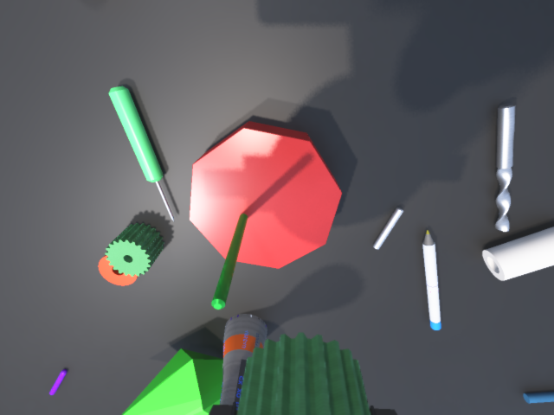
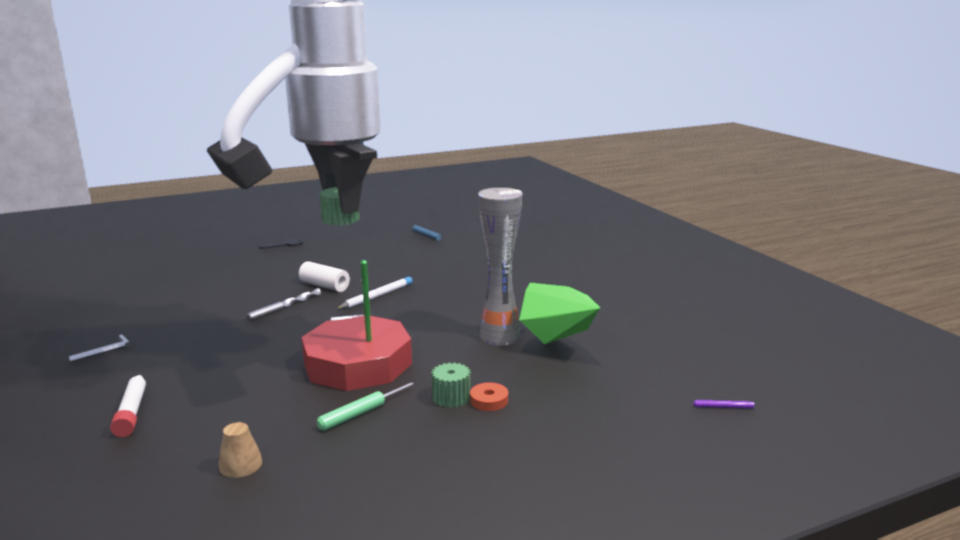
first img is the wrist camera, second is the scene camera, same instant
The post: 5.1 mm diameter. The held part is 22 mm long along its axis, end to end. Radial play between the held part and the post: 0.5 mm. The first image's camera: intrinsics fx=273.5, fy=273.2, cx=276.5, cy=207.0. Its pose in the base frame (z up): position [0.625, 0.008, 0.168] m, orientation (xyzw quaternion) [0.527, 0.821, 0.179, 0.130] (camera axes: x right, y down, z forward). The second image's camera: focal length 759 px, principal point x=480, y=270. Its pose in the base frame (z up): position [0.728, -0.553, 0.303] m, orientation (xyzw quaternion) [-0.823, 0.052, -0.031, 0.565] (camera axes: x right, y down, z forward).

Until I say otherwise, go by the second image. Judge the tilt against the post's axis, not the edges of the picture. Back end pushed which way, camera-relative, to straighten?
Away from the camera.
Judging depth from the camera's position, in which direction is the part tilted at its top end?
Toward the camera's position
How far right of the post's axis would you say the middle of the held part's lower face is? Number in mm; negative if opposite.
-15.5
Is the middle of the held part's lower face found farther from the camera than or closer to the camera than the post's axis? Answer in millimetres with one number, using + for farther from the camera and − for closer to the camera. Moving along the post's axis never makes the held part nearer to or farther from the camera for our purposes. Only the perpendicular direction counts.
24.8
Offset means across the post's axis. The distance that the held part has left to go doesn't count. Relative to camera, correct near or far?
Near
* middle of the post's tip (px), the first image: x=217, y=306
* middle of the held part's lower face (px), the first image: x=302, y=374
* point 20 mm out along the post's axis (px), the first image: x=202, y=357
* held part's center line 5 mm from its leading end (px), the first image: x=302, y=394
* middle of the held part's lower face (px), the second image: x=340, y=219
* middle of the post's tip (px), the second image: x=363, y=260
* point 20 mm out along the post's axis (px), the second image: x=362, y=236
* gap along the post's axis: 27.9 mm
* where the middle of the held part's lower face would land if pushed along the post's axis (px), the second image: x=343, y=251
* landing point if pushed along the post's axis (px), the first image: x=297, y=296
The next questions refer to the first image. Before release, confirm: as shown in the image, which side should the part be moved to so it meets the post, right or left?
Left
